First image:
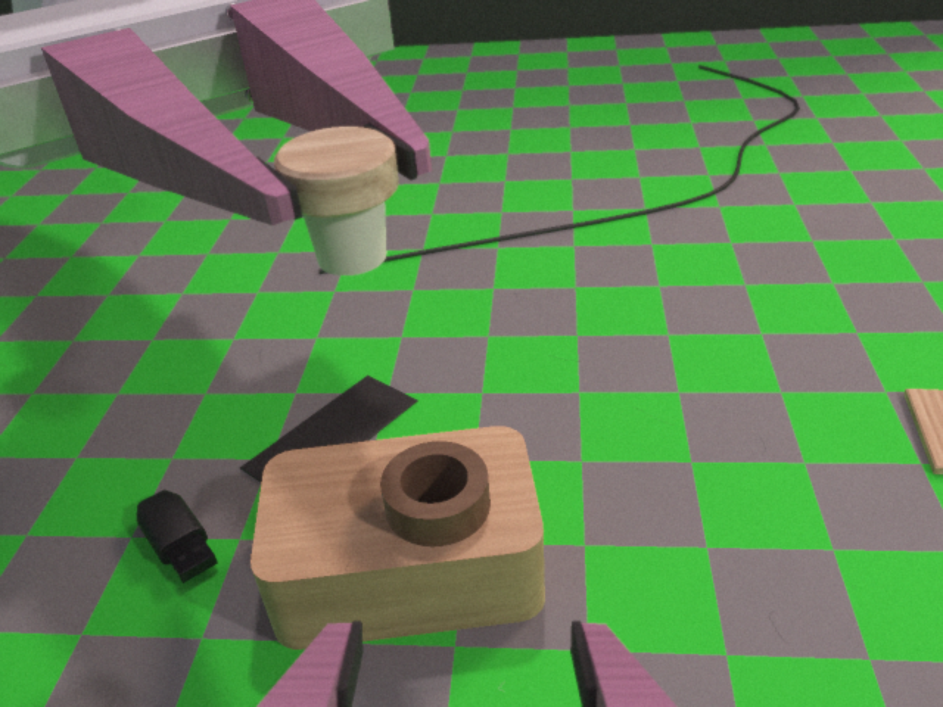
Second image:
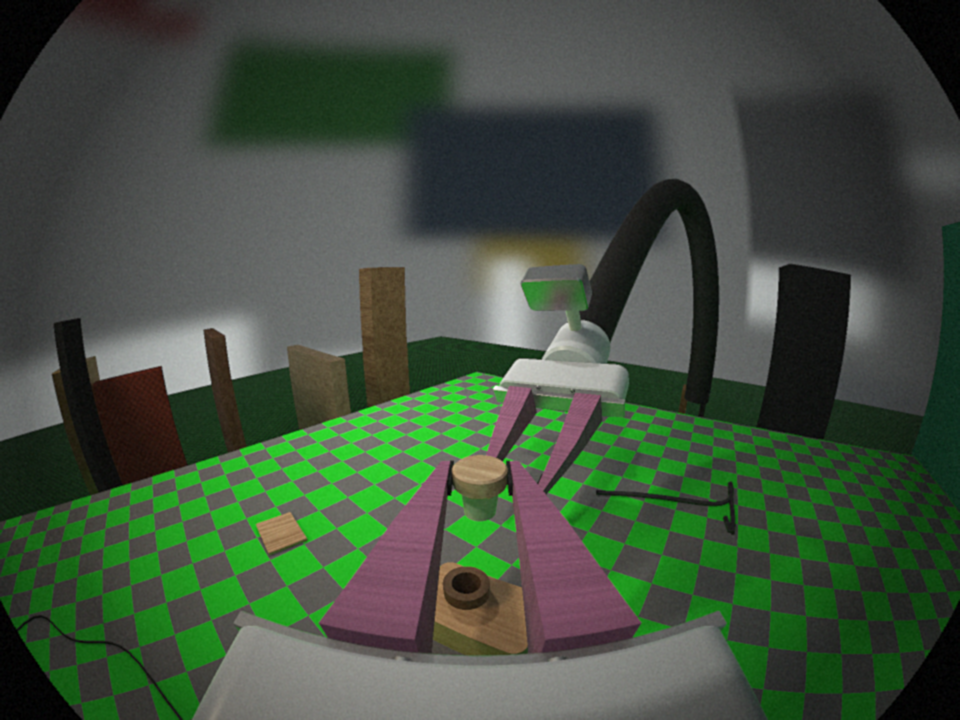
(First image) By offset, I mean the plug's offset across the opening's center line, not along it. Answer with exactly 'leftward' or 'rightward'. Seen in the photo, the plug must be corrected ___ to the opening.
rightward
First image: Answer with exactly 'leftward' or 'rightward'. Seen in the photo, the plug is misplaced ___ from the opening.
leftward
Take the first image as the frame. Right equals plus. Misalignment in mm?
-11.7 mm
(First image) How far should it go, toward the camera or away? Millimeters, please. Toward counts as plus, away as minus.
+4.6 mm
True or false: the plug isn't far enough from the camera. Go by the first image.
False
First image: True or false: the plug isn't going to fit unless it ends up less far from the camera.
True
